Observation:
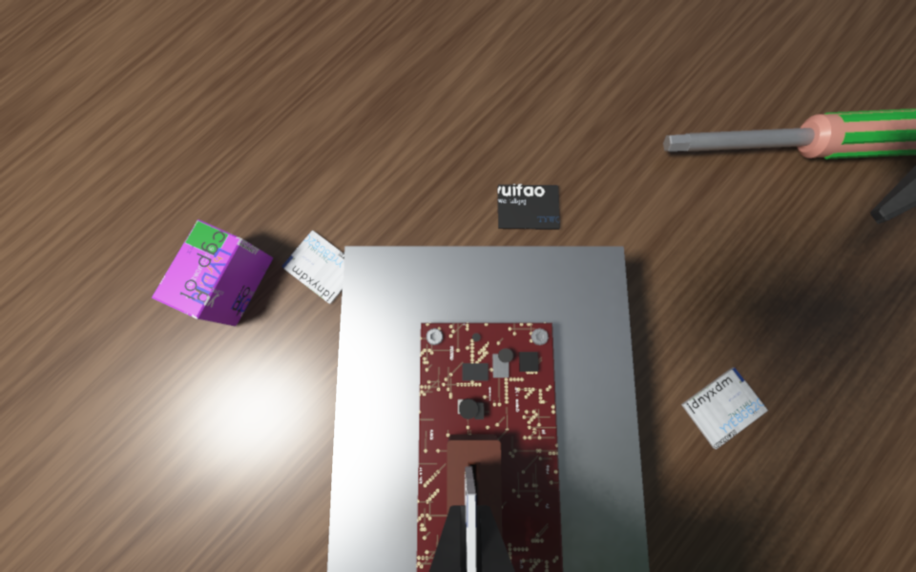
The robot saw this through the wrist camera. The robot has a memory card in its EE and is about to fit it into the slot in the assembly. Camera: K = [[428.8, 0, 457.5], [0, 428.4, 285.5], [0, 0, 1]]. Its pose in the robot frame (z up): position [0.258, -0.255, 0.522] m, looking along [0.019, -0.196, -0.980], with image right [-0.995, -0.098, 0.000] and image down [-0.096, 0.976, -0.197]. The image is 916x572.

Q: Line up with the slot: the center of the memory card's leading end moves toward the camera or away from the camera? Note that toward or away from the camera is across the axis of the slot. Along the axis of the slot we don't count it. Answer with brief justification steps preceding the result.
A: Leading end at [468, 507], slot at [474, 504]
Gap along the axis ≈ 4.4 mm
Pushed straight in, it lands at [468, 503]
Its miss has a component of 2.2 px toward the camera
Scale that way ≈ 3.34 px/mm
Offset = 2.2 / 3.34 = 0.7 mm
Answer: Away

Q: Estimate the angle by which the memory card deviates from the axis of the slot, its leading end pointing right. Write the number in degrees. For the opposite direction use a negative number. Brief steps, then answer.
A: Leading end at [468, 507]
30 mm back along its center line: [471, 545]
If it were straight, that would be at [471, 545]
The difference has a component of 0.1 px right
At about 4.1 px/mm, that's 0.1 / 4.1 = 0.0 mm
Its rear end leans asin(0.0 / 30) = 0° that way
Answer: 0

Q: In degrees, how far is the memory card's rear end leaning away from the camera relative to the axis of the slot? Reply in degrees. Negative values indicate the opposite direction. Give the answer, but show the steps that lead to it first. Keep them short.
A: Leading end at [468, 507]
30 mm back along its center line: [471, 545]
If it were straight, that would be at [471, 545]
The difference has a component of 0.1 px toward the camera
At about 4.5 px/mm, that's 0.1 / 4.5 = 0.0 mm
Its rear end leans asin(0.0 / 30) = 0° that way
Answer: 0

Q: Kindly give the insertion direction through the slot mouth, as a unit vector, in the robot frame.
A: [0.00, 0.00, -1.00]

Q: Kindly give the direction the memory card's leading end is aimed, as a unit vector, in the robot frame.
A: [0.00, 0.00, -1.00]

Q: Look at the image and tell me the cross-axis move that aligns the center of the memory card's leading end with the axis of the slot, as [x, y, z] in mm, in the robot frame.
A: [-2.0, 0.3, 0.0]

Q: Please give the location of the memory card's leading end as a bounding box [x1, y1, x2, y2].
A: [464, 466, 472, 549]

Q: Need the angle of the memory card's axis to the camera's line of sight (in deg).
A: 16°

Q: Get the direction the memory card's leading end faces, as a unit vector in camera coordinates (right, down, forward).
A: [0.00, 0.20, 0.98]

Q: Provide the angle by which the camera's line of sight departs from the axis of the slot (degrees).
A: 16°
